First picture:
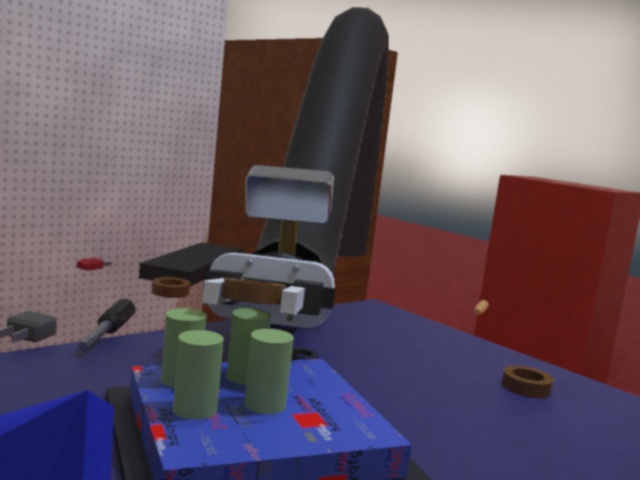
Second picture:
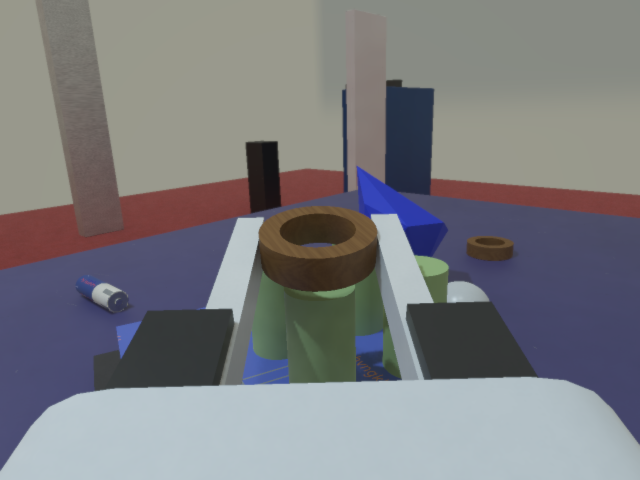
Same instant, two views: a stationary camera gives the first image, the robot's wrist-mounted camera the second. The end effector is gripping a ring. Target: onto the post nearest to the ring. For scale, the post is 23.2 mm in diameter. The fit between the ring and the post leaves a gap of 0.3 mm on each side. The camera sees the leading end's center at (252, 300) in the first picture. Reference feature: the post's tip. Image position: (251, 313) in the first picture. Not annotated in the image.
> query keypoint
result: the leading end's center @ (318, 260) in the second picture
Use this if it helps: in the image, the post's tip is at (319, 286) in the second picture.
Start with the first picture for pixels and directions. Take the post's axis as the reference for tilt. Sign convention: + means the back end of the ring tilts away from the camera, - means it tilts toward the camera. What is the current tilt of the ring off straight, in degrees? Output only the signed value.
+12
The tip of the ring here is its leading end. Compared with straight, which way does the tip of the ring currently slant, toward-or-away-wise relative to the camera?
Toward the camera
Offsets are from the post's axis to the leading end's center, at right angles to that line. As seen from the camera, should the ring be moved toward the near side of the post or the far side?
far
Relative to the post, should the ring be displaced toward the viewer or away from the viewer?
Away from the viewer
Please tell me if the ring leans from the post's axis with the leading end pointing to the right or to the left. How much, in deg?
Left, 1 deg
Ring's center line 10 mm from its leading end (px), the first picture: (254, 283)
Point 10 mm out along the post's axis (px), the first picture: (253, 297)
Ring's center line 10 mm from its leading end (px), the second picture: (317, 232)
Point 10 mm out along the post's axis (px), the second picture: (318, 257)
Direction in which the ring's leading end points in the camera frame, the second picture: [0.02, 0.89, 0.46]
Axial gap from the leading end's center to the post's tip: 0.87 cm
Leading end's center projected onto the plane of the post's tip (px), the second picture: (319, 285)
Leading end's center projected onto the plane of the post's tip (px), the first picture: (251, 314)
